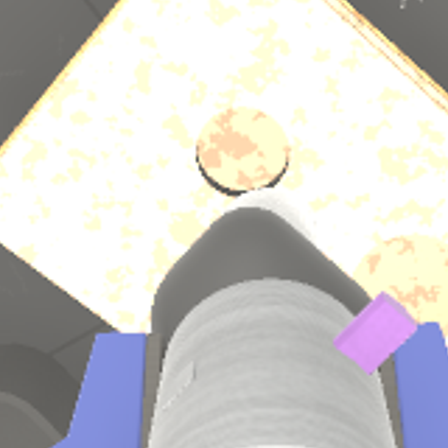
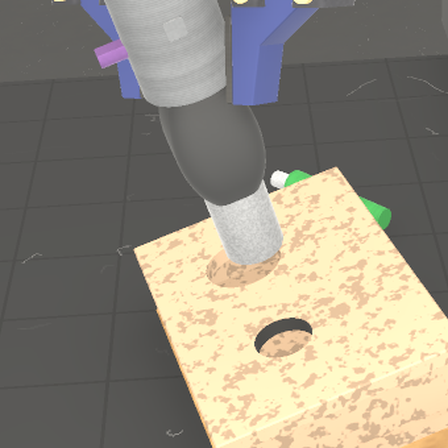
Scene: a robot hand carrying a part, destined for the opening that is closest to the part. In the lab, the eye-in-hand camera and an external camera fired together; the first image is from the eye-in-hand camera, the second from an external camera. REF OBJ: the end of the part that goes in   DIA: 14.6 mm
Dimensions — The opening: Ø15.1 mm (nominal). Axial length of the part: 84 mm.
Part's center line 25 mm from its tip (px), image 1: (268, 298)
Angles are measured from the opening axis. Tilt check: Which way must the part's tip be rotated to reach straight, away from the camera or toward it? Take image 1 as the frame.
The tip must be rotated 2° toward the camera.
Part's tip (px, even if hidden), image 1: (267, 236)
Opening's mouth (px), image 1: (242, 153)
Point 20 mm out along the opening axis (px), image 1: (241, 192)
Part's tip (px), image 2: (255, 246)
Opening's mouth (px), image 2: (283, 337)
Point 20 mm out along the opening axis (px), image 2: (261, 275)
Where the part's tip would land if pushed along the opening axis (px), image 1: (266, 184)
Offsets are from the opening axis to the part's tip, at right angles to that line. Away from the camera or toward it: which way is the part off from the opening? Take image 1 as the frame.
away
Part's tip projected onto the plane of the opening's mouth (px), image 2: (281, 322)
